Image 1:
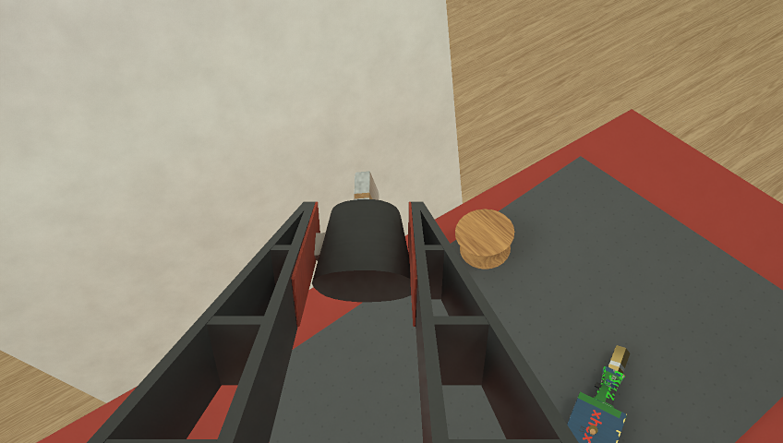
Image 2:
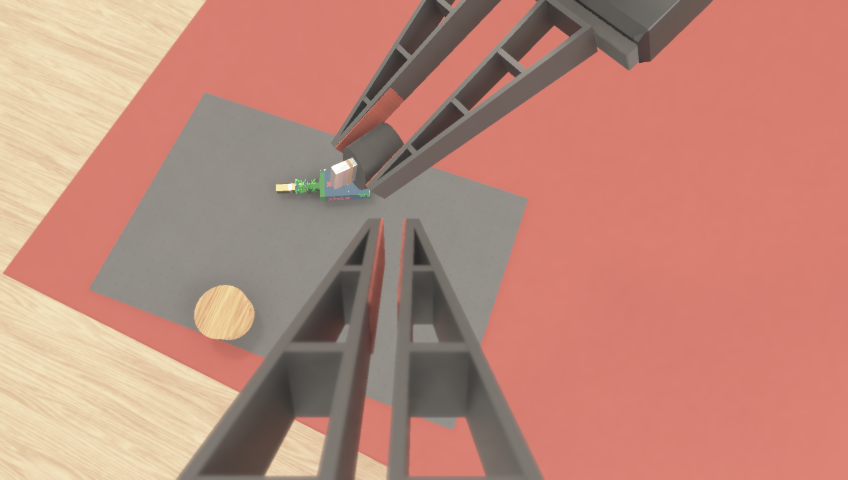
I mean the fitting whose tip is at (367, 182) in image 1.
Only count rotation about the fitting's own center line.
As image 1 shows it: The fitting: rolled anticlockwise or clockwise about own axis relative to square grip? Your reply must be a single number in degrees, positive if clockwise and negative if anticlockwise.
-10
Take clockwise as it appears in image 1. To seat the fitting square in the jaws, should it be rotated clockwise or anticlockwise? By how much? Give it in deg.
clockwise, 10°
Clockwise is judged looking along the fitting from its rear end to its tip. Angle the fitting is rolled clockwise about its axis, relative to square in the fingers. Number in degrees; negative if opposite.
-10
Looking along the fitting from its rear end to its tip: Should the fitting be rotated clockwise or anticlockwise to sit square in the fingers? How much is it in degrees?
clockwise, 10°
